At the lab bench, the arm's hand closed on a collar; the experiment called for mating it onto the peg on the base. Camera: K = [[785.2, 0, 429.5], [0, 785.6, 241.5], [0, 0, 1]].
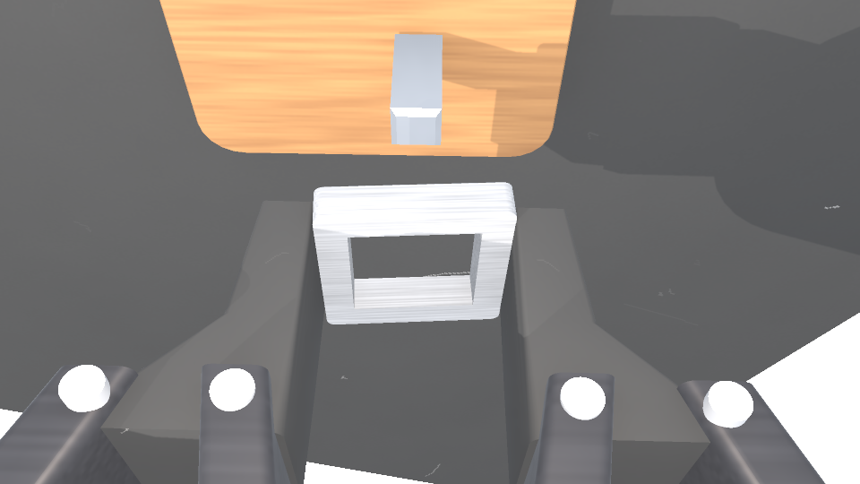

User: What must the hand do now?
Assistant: Tilt the collar's back end 4 deg left, pivoting on its leading end. Then push it straight on.
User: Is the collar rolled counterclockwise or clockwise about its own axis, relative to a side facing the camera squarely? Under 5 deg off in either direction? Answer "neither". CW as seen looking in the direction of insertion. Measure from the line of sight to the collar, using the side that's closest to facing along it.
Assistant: neither
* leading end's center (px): (412, 242)
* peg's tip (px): (415, 131)
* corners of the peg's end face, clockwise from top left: (396, 116), (435, 117), (435, 145), (397, 144)
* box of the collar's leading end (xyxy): [312, 180, 513, 295]
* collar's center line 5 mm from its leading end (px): (414, 272)
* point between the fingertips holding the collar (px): (413, 254)
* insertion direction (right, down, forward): [0.01, -0.79, 0.61]
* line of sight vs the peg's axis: 45 deg
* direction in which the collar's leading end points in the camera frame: [-0.06, -0.80, 0.59]
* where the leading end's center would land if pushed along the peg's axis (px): (416, 135)
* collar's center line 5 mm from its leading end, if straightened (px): (411, 272)
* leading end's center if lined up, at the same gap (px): (412, 238)
